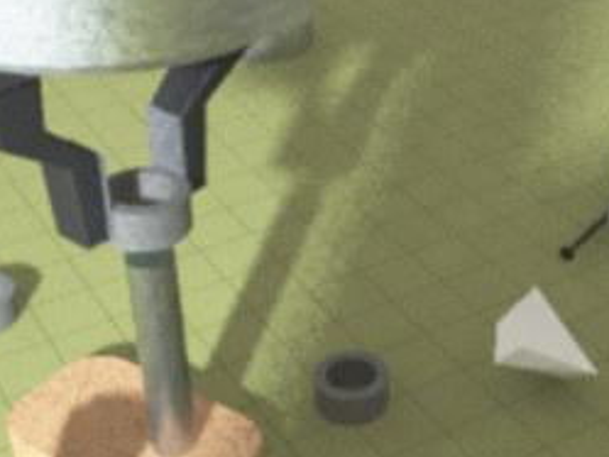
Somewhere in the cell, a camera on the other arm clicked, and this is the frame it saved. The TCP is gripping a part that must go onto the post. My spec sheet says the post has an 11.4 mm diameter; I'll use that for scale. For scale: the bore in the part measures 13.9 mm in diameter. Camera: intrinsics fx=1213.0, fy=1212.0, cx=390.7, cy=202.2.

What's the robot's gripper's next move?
It's lined up and straight, so slide it straight on.
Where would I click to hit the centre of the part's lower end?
(146,226)
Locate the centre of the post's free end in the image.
(149,254)
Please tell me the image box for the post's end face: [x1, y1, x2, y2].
[123, 240, 175, 269]
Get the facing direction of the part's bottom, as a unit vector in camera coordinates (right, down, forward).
[-0.01, 0.85, 0.52]
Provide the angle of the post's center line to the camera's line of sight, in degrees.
56°
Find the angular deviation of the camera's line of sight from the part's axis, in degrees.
58°
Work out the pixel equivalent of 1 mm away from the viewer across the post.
2.5
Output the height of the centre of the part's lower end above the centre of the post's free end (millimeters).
7.9 mm
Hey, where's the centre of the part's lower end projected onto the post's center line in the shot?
(145,224)
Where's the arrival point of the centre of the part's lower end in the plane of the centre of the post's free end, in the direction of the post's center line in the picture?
(150,256)
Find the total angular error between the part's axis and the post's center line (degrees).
1°
